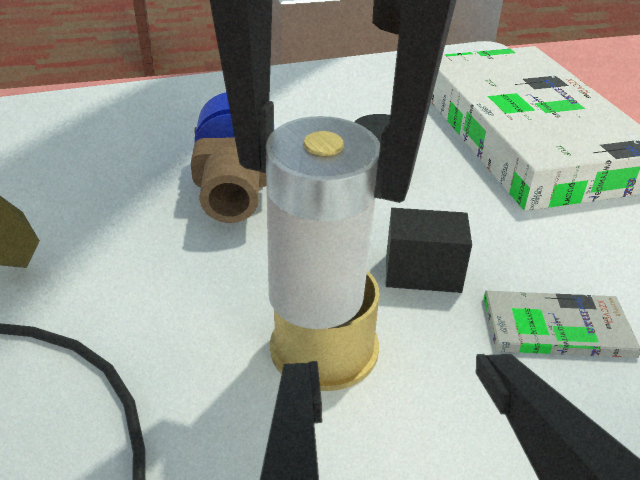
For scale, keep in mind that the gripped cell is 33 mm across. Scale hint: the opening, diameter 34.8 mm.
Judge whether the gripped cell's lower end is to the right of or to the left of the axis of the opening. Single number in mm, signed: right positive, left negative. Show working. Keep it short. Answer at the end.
Leading end at [316, 293], opening at [326, 290]
Gap along the axis ≈ 2.2 mm
Pushed straight in, it lands at [315, 298]
Its miss has a component of 10.1 px left
Scale that way ≈ 2.84 px/mm
Offset = 10.1 / 2.84 = 3.6 mm
Final answer: -3.6
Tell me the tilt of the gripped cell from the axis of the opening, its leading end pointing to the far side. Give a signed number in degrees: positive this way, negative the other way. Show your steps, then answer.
Leading end at [316, 293]
50 mm back along its center line: [322, 176]
If it were straight, that would be at [318, 171]
The difference has a component of 5.3 px to the near side
At about 1.81 px/mm, that's 5.3 / 1.81 = 2.9 mm
Its back end leans asin(2.9 / 50) = 3° that way, so its leading end points to the far side
Final answer: 3
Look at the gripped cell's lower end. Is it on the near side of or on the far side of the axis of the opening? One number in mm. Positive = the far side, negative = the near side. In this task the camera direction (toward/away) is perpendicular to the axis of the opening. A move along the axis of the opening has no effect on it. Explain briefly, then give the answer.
Leading end at [316, 293], opening at [326, 290]
Gap along the axis ≈ 2.2 mm
Pushed straight in, it lands at [315, 298]
Its miss has a component of 8.4 px to the near side
Scale that way ≈ 1.94 px/mm
Offset = 8.4 / 1.94 = 4.3 mm
Final answer: -4.3
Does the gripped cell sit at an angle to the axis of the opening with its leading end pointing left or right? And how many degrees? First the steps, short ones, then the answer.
Leading end at [316, 293]
50 mm back along its center line: [322, 176]
If it were straight, that would be at [318, 171]
The difference has a component of 3.9 px right
At about 3.36 px/mm, that's 3.9 / 3.36 = 1.2 mm
Its back end leans asin(1.2 / 50) = 1° that way, so its leading end points left
Final answer: Left, 1 deg
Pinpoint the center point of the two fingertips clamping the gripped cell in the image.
[322, 180]
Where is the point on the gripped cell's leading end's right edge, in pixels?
[363, 295]
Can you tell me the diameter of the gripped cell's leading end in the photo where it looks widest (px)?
95 px
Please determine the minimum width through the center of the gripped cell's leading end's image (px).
69 px
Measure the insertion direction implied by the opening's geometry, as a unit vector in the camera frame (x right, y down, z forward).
[-0.01, 0.79, 0.62]
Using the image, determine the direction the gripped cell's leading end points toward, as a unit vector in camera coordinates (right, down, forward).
[-0.03, 0.75, 0.66]
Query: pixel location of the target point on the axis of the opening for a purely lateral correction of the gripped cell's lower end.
[326, 285]
